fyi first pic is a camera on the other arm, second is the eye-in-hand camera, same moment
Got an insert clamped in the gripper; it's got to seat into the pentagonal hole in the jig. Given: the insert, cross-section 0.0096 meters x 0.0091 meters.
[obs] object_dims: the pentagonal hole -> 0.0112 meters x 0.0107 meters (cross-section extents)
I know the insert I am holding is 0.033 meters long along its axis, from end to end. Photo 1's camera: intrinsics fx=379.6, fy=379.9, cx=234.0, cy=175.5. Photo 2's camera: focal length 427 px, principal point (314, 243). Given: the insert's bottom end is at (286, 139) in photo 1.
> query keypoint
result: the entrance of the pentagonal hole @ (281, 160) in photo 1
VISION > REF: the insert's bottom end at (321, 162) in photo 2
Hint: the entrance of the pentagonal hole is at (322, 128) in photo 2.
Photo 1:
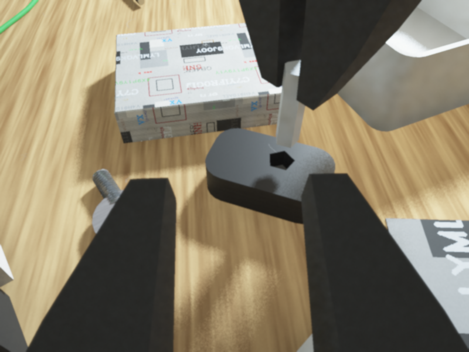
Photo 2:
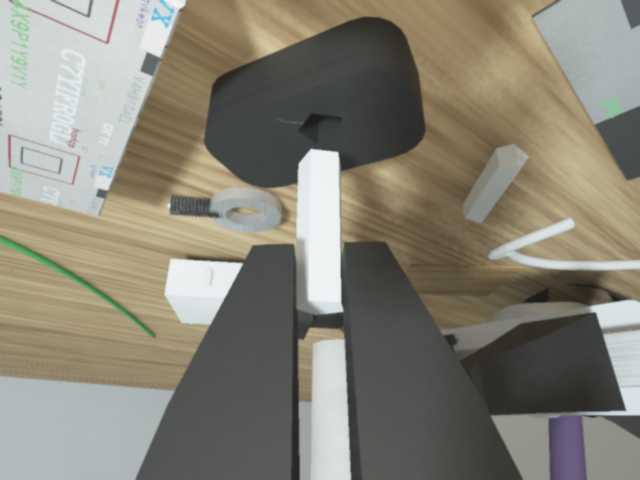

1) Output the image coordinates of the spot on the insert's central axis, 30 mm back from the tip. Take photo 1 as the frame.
(296, 76)
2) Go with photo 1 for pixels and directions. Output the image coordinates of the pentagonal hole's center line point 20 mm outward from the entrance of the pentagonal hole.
(286, 124)
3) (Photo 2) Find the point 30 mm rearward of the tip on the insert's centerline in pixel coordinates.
(320, 290)
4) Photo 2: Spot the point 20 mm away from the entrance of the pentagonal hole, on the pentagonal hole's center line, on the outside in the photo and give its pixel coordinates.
(321, 201)
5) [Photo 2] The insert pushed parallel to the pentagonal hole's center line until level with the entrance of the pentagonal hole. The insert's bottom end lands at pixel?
(321, 123)
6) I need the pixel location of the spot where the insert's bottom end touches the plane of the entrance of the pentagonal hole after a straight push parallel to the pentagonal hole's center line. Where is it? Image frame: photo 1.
(283, 157)
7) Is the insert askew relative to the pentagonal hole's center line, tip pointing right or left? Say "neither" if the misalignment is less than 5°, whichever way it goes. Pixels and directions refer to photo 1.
neither
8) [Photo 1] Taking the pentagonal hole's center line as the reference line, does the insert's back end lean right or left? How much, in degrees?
0°
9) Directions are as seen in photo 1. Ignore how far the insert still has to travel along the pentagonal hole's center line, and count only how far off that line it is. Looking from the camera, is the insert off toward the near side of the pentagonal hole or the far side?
Far side
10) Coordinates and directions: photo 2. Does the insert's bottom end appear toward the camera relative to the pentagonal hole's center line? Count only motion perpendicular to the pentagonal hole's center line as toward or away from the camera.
Yes
